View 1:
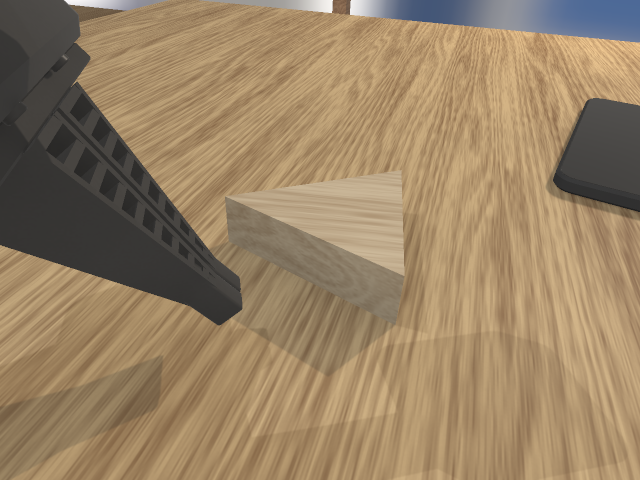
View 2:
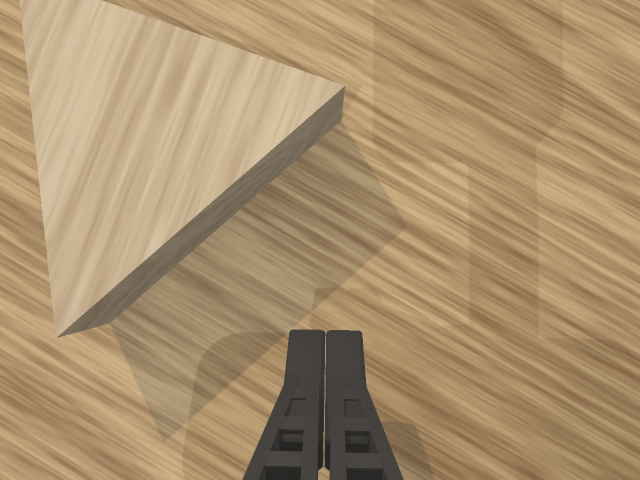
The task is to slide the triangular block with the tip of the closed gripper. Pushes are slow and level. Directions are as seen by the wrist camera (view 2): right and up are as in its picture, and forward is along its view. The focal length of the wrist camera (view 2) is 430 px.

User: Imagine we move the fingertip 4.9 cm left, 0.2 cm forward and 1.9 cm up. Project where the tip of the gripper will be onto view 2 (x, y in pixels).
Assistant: (102, 254)

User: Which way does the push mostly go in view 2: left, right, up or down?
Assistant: left

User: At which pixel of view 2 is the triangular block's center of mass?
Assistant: (158, 142)

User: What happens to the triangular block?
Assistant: It slides, and turns clockwise by about 20° (seen from above).

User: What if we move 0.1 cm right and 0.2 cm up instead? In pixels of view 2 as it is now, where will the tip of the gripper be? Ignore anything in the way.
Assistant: (332, 333)

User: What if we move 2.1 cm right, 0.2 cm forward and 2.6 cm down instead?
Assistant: (420, 461)
